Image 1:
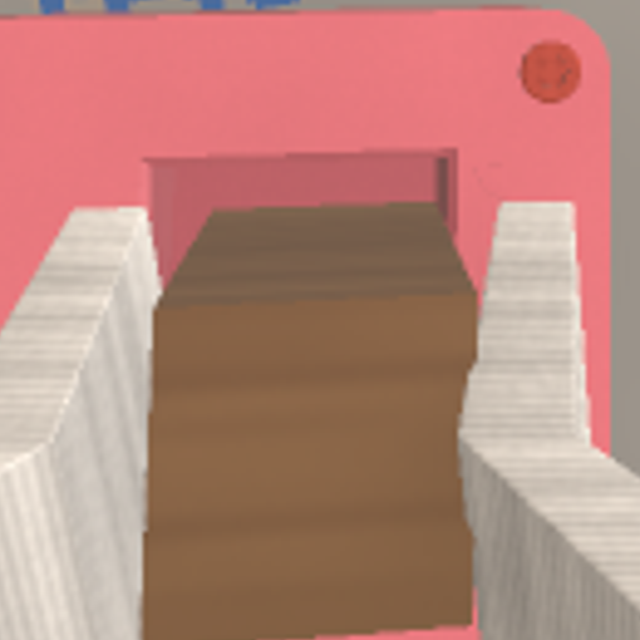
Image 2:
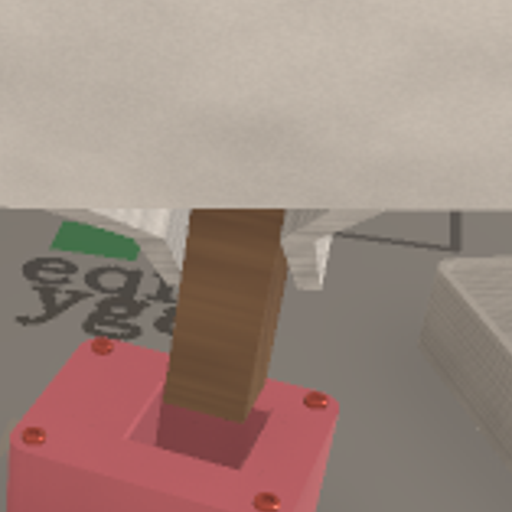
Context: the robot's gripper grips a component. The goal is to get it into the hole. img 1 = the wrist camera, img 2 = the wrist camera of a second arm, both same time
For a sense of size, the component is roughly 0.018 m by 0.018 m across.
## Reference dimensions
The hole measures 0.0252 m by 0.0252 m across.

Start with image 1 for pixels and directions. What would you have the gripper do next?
It's lined up and straight, so push it straight in.
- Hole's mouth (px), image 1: [297, 314]
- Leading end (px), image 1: [322, 318]
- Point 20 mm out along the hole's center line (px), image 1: [290, 354]
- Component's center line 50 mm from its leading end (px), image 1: [314, 443]
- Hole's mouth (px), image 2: [199, 422]
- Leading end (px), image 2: [214, 393]
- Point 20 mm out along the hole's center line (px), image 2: [211, 346]
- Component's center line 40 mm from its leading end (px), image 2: [243, 227]
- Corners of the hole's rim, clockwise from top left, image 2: [163, 381], [269, 409], [238, 467], [127, 436]
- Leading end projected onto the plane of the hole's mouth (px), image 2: [209, 423]
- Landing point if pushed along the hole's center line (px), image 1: [323, 303]
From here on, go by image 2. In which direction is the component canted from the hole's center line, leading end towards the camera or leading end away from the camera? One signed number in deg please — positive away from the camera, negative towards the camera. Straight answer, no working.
0
